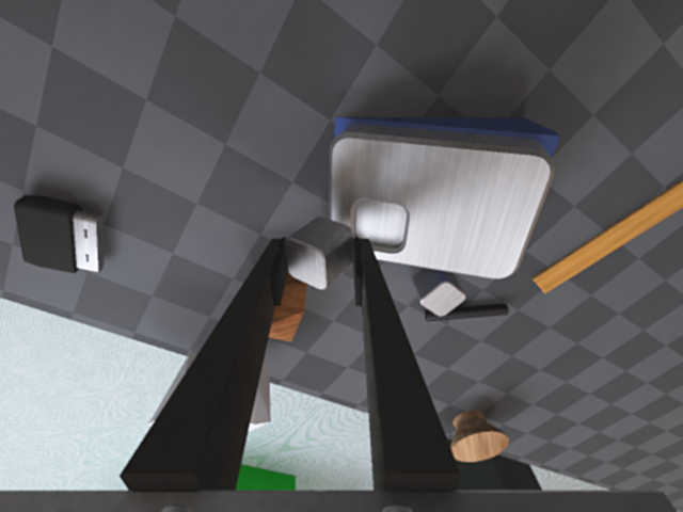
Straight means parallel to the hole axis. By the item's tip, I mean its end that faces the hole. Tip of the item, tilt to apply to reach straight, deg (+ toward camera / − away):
-9°

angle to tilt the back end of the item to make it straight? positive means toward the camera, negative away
+9°

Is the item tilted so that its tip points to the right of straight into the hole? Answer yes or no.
yes

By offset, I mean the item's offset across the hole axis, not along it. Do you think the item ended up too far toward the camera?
No

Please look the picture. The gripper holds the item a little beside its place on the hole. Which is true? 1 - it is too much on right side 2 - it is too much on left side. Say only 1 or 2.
2

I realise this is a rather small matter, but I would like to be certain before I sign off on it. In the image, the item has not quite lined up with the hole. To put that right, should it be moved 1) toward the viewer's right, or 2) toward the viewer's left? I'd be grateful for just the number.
1
